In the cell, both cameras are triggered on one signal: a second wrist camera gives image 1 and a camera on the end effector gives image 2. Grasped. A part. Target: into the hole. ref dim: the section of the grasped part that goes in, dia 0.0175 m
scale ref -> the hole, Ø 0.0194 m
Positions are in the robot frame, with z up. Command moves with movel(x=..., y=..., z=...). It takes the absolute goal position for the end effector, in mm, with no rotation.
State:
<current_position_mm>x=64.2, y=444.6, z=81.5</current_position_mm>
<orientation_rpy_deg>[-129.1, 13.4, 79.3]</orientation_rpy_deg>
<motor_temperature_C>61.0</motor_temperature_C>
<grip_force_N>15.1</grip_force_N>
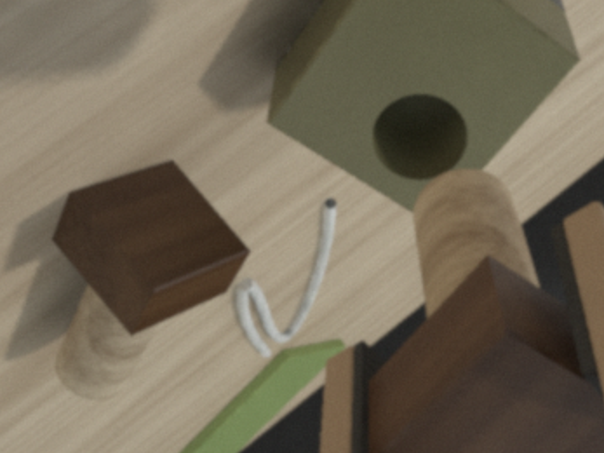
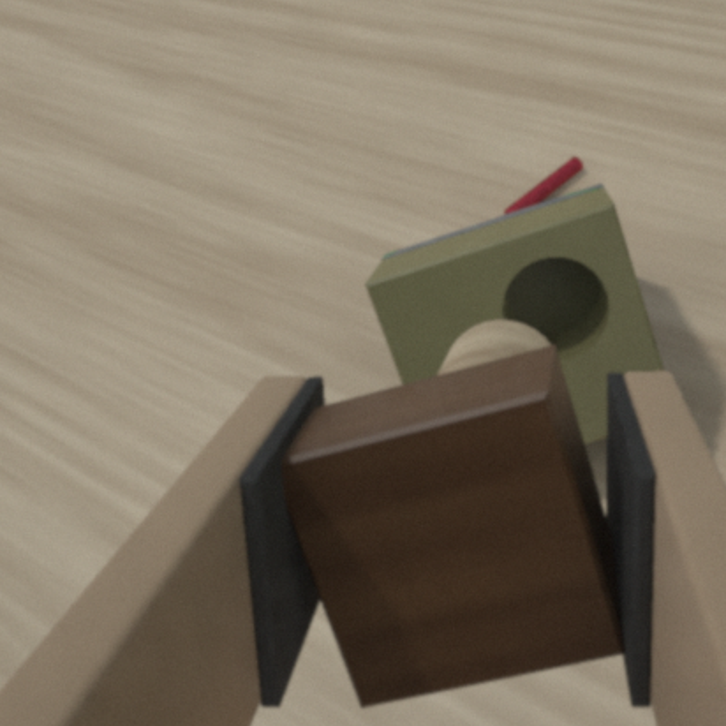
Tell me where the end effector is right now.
x=64.2, y=444.6, z=81.5
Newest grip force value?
15.1 N
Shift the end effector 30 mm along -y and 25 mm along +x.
movel(x=89.2, y=414.6, z=81.5)
